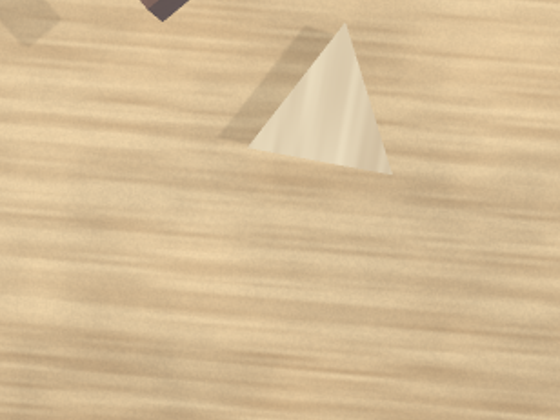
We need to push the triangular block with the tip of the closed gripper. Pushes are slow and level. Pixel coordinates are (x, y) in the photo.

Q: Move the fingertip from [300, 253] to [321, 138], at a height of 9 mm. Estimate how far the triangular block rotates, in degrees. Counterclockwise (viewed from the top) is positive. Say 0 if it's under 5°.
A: 0

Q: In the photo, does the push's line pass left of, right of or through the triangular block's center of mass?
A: Through it

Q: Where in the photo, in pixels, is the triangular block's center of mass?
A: [325, 115]

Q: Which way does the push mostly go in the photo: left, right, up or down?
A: up
